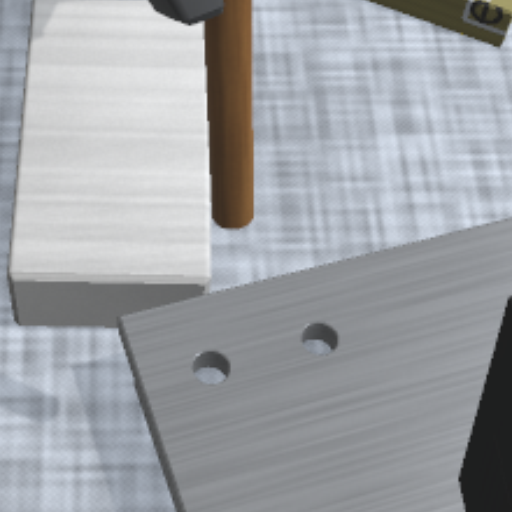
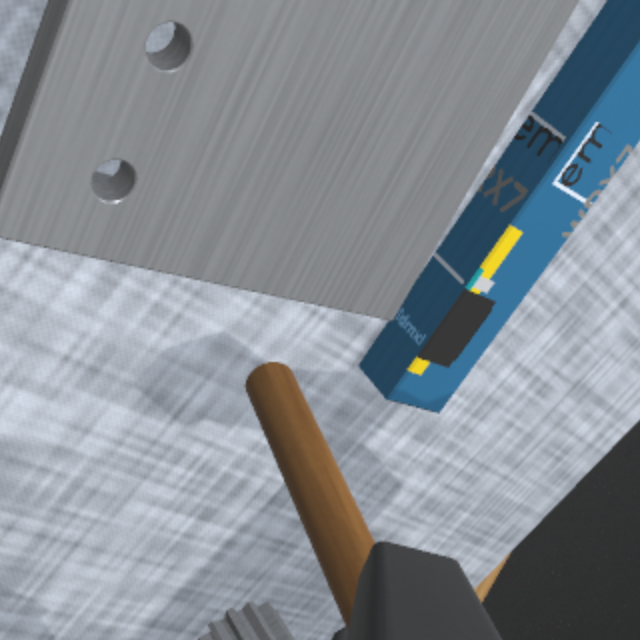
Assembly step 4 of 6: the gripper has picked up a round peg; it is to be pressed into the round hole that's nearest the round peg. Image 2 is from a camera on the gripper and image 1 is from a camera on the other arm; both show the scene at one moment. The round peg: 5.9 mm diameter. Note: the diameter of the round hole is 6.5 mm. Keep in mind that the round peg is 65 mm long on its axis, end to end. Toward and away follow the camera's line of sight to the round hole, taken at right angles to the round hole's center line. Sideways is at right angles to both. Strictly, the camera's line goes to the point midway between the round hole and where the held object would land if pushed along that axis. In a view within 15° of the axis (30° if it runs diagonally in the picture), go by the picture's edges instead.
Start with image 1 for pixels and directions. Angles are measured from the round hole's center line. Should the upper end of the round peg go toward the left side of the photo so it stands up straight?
No

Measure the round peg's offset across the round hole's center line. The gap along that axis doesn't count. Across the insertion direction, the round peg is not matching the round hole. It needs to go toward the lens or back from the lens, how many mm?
Back from the lens, 1.3 mm.

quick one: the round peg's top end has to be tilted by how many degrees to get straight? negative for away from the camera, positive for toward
+10°

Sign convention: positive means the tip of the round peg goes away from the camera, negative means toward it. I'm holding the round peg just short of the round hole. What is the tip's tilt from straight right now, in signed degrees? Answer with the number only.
-10

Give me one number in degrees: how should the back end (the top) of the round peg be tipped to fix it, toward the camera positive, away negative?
+10°
